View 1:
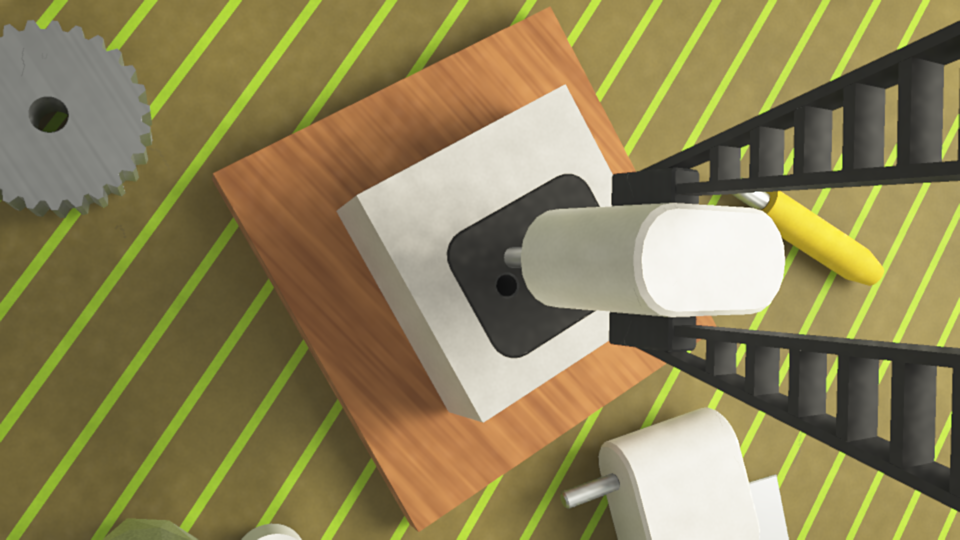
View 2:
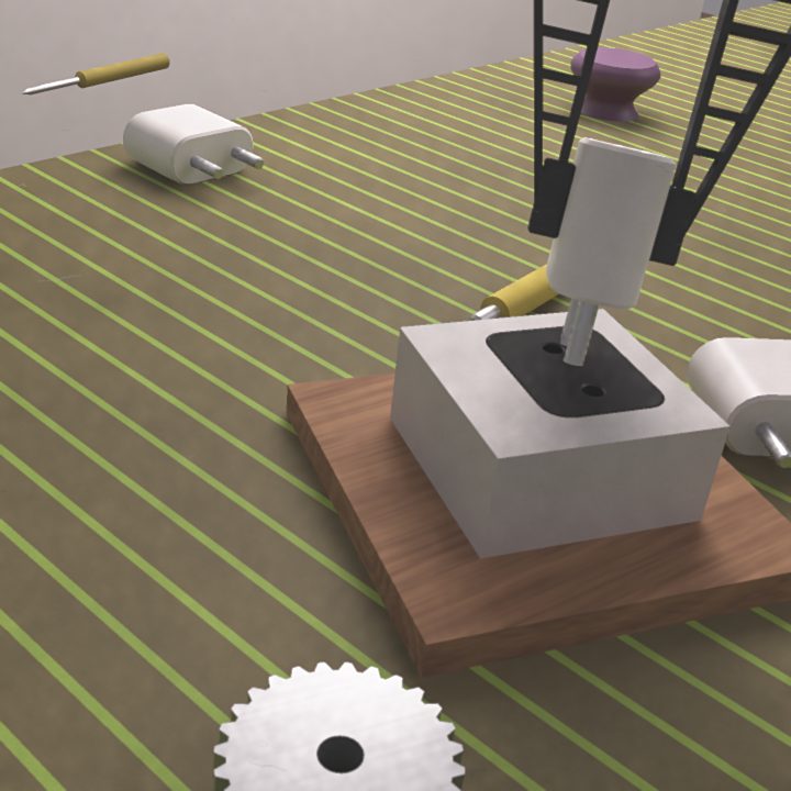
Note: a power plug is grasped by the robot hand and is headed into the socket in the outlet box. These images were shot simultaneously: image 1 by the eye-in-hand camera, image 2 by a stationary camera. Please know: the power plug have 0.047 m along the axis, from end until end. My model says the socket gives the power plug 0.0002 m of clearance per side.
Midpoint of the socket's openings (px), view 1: (542, 264)
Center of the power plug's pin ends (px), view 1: (546, 258)
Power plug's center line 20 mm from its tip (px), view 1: (610, 259)
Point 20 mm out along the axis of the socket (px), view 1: (581, 257)
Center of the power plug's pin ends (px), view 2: (570, 355)
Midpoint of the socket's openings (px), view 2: (572, 368)
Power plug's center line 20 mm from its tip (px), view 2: (593, 269)
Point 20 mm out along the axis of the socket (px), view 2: (589, 288)
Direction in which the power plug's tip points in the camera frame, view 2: [-0.22, 0.94, 0.26]
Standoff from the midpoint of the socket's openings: 3 mm
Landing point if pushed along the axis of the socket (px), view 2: (567, 368)
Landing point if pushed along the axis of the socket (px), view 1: (540, 259)
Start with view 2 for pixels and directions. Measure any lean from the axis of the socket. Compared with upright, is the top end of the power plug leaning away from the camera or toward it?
away
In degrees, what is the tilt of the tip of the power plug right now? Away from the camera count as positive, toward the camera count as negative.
-17°
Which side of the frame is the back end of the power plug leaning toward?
Right
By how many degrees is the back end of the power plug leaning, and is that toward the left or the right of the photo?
3°, toward the right.
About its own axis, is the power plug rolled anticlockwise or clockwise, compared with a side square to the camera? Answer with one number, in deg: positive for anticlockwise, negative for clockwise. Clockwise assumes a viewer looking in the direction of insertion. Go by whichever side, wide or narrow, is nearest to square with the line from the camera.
6
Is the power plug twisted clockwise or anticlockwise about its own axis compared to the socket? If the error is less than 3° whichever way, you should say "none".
Clockwise
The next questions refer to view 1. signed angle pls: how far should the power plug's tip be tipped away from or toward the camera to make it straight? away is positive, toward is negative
+15°
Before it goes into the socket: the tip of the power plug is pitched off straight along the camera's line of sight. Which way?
Toward the lens
